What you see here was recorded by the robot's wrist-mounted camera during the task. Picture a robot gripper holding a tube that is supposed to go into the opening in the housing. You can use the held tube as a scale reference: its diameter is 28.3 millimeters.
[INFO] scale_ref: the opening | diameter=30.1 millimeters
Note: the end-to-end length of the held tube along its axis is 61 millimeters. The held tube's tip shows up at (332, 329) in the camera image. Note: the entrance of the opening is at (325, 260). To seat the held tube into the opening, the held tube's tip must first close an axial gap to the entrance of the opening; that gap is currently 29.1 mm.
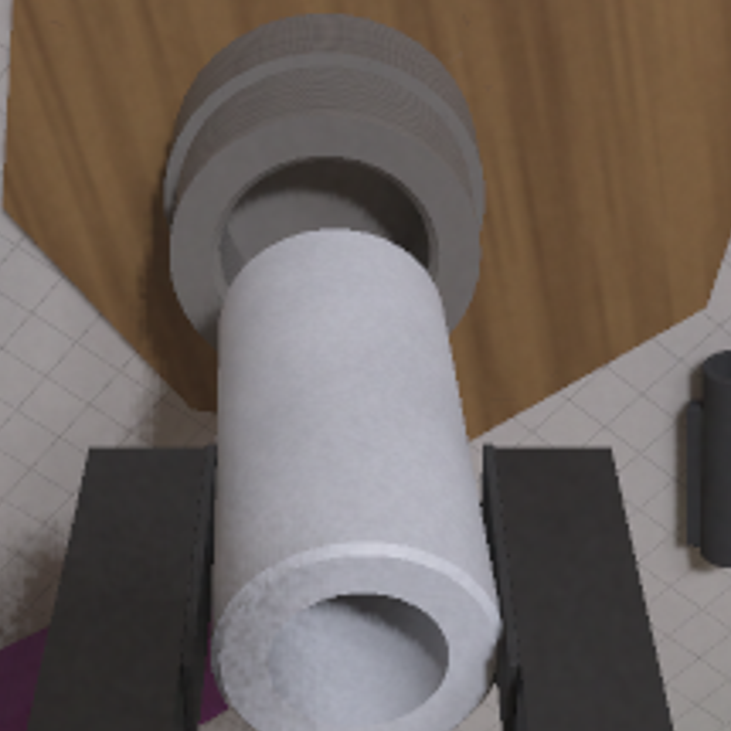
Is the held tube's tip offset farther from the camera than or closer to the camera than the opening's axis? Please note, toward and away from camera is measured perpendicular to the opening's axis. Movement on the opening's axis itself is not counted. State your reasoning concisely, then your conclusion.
Tip at (332, 329), opening at (325, 260)
Gap along the axis ≈ 29.1 mm
Pushed straight in, it lands at (330, 219)
Its miss has a component of 40.7 px closer to the camera
Scale that way ≈ 6.25 px/mm
Offset = 40.7 / 6.25 = 6.5 mm
Answer: Closer
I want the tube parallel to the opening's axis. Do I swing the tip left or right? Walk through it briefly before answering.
Tip at (332, 329)
50 mm back along its center line: (352, 589)
If it were straight, that would be at (335, 589)
The difference has a component of 17.8 px right
At about 9.89 px/mm, that's 17.8 / 9.89 = 1.8 mm
Its rear end leans asin(1.8 / 50) = 2° that way, so its tip points left
Answer: Right
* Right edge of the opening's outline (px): (430, 259)
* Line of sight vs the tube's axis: 32 degrees
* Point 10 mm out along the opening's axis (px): (325, 296)
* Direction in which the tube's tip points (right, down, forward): [-0.05, -0.58, 0.81]
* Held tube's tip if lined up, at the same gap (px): (325, 372)
